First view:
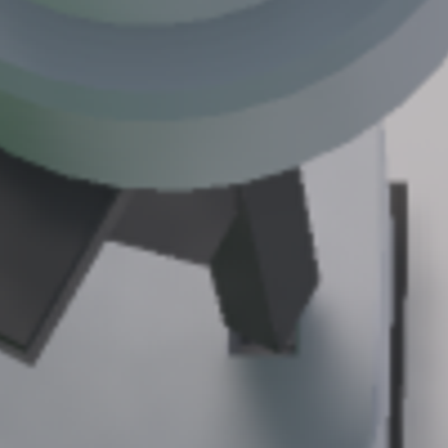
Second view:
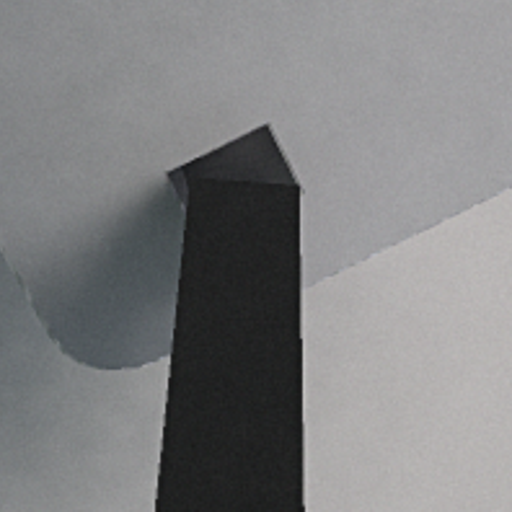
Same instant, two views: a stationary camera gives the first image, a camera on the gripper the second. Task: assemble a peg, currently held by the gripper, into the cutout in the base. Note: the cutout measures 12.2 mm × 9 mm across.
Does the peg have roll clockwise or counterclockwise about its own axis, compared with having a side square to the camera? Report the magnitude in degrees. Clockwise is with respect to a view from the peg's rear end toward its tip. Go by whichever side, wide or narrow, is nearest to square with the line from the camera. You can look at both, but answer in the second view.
1 deg clockwise
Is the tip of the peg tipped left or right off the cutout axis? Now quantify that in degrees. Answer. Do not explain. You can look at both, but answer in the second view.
12 deg right
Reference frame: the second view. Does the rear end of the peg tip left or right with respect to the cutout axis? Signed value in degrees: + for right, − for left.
-12
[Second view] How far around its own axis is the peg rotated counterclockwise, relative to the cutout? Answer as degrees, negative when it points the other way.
-28
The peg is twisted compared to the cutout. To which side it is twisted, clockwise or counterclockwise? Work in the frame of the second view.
Clockwise
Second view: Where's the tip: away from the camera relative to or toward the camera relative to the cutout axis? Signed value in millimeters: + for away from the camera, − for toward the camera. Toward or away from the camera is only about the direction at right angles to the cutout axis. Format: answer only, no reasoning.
+1.7
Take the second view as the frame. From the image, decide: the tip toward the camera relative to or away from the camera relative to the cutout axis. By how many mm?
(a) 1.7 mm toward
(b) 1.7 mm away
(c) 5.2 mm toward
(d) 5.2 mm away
b
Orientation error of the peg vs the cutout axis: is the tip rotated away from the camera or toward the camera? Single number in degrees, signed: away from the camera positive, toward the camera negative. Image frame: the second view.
-2
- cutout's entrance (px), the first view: (262, 314)
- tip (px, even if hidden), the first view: (272, 305)
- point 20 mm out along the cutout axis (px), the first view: (252, 241)
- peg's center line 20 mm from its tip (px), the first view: (262, 260)
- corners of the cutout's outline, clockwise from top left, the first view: (230, 275), (296, 275), (294, 354), (227, 354)
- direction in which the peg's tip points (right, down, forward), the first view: [0.03, 0.24, 0.97]
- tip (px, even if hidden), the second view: (242, 211)
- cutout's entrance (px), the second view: (234, 183)
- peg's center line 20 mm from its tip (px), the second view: (237, 327)
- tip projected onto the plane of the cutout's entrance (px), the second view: (237, 197)
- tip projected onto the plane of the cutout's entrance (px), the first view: (274, 317)
